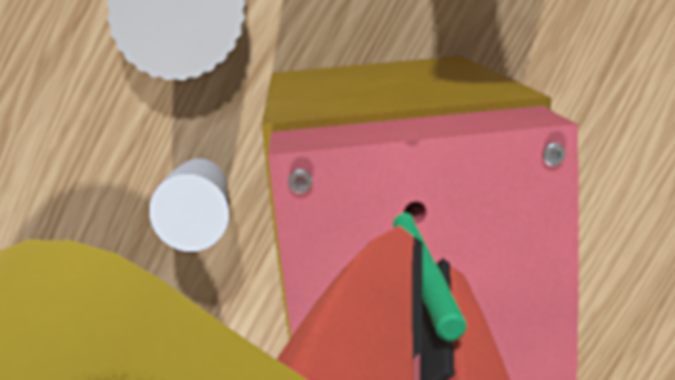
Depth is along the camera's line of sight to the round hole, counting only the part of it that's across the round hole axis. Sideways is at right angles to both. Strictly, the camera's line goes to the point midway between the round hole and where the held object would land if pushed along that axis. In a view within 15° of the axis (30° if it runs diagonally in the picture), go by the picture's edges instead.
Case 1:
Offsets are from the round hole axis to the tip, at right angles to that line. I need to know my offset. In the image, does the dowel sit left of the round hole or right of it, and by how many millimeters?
Left of it, 2.9 mm
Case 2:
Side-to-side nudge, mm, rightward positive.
2.9 mm
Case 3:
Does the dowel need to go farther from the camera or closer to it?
Farther from the camera, by 2.0 mm.
